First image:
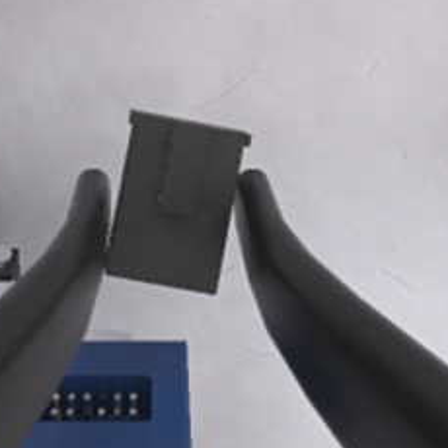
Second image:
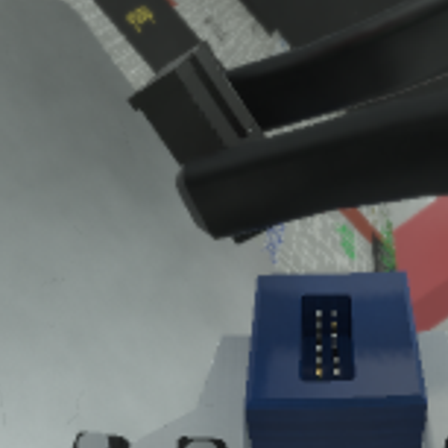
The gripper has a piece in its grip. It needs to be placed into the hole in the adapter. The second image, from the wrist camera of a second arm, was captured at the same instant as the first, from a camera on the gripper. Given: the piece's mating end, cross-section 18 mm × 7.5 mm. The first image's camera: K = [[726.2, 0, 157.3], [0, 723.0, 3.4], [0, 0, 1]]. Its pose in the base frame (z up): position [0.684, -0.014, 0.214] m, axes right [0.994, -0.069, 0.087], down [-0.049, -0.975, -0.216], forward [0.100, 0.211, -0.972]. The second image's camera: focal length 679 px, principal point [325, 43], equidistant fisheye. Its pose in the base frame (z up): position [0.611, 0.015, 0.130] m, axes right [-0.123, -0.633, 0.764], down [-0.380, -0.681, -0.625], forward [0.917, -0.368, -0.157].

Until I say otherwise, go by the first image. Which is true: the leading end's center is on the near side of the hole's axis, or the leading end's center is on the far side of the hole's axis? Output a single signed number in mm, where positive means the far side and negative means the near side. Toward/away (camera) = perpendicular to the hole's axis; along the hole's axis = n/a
7.9
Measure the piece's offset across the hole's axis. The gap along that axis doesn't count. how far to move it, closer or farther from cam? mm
closer, 7.9 mm
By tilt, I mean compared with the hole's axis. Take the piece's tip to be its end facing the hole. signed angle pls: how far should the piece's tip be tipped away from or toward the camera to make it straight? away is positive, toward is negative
+31°
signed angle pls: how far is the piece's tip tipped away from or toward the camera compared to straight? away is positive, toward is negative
-31°
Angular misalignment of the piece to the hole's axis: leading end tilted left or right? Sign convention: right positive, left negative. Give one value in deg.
-13
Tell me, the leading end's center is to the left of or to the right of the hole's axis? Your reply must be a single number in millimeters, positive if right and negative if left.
10.9
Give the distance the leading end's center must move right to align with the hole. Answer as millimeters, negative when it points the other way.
-10.9
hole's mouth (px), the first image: [93, 398]
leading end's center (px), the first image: [159, 279]
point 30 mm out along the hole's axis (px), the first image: [85, 258]
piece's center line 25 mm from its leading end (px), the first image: [188, 124]
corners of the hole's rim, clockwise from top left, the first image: [39, 375], [152, 375], [151, 422], [31, 422]
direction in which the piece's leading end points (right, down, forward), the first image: [-0.19, 0.98, -0.09]
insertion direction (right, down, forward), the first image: [0.00, 0.90, 0.44]
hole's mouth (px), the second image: [326, 335]
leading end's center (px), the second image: [266, 208]
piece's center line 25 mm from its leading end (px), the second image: [171, 70]
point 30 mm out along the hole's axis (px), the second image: [321, 173]
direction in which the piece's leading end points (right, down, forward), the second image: [0.53, 0.83, 0.15]
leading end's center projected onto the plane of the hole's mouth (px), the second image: [273, 290]
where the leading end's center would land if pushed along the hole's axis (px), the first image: [159, 351]
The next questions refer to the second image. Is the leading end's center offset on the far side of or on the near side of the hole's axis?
far side
